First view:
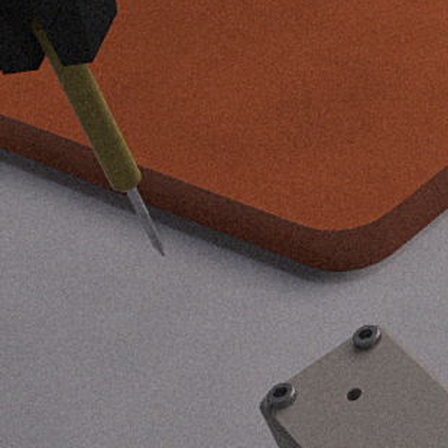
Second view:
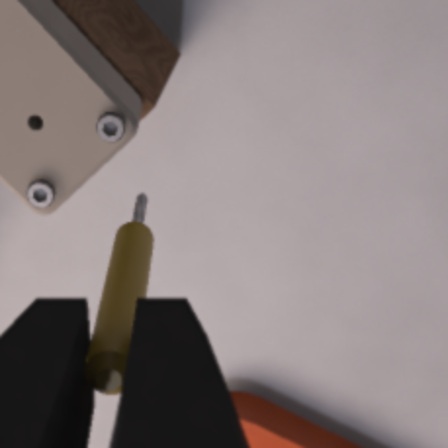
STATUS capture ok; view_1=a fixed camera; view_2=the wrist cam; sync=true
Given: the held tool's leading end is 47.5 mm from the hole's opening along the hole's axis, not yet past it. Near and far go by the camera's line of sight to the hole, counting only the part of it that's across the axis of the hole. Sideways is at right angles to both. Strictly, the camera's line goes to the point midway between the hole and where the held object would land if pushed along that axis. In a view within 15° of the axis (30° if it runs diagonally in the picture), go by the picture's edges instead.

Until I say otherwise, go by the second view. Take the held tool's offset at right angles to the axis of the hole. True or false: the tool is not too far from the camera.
True
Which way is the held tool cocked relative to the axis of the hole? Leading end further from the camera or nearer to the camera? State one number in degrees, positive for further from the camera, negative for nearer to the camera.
0
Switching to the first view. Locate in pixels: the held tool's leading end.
x=163, y=256
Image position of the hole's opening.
x=353, y=394
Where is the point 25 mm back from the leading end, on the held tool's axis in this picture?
x=120, y=167
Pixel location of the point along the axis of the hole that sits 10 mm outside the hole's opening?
x=339, y=363
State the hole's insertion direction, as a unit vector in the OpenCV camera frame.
[0.24, 0.79, 0.57]
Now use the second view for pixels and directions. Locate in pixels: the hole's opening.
x=35, y=122
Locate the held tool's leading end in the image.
x=143, y=193
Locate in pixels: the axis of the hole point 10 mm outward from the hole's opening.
x=28, y=135
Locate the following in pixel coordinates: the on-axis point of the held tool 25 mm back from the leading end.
x=132, y=248
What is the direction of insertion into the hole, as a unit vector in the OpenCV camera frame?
[0.00, -0.52, 0.85]
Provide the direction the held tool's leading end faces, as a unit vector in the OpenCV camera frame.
[0.01, -0.53, 0.85]
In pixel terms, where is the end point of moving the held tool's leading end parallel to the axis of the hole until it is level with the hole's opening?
x=155, y=120
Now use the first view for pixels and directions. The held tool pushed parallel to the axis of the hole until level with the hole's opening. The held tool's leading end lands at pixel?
x=240, y=406
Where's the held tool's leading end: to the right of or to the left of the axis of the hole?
left
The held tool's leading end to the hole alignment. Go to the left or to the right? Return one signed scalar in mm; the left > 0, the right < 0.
-23
